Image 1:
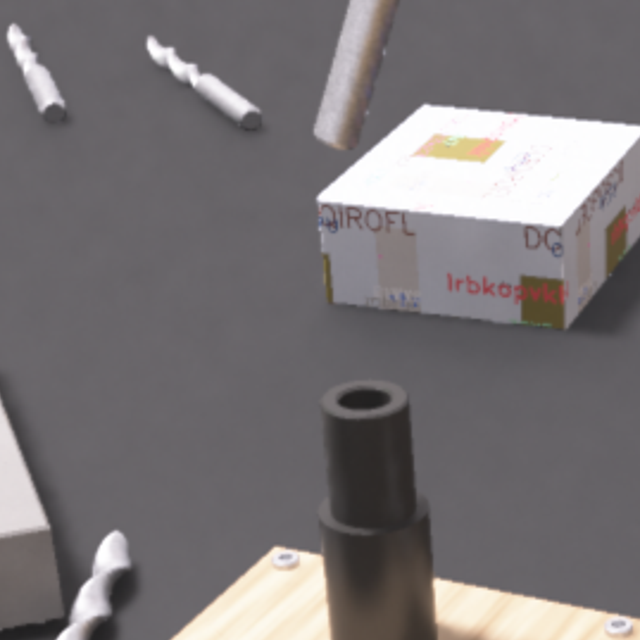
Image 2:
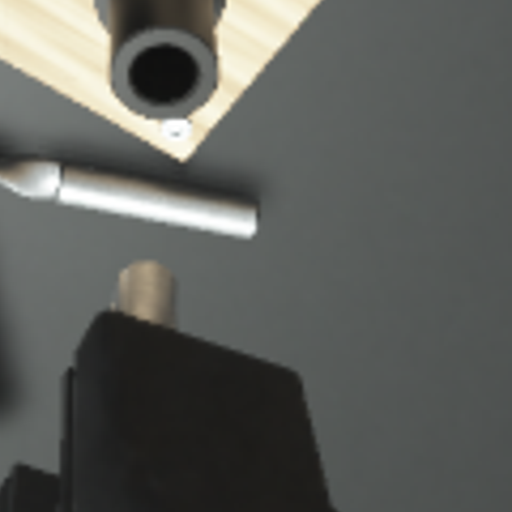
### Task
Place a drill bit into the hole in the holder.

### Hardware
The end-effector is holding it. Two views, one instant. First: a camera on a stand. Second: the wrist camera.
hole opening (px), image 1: x=364, y=397
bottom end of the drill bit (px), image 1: x=334, y=143
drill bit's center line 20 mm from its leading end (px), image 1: x=370, y=18
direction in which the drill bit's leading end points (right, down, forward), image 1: [-0.34, 0.88, 0.34]
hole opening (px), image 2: x=164, y=75
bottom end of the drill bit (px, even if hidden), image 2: x=147, y=290
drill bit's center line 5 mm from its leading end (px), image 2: x=145, y=305
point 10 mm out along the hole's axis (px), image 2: x=166, y=118
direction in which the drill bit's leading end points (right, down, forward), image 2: [0.03, -0.18, 0.98]
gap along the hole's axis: 42.1 mm
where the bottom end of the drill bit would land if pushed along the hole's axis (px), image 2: x=140, y=83
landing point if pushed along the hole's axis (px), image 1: x=355, y=390
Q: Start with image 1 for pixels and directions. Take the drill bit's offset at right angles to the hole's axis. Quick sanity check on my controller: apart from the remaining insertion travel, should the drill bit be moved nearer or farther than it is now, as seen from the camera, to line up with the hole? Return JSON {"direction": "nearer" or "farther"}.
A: {"direction": "nearer"}
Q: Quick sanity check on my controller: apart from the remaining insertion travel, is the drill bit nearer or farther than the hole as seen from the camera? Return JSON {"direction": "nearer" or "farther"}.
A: {"direction": "farther"}
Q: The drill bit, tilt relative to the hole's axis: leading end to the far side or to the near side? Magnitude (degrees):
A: near side, 5 degrees
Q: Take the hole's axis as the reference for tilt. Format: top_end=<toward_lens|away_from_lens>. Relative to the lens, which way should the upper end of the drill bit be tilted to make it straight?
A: top_end=toward_lens
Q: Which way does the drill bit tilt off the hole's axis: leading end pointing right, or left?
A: left
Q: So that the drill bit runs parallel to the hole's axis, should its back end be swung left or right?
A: left
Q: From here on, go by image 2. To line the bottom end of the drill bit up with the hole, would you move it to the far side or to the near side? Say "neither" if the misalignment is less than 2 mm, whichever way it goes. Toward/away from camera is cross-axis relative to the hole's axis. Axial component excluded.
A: neither
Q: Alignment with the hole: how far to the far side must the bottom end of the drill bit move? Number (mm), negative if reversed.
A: -1.1
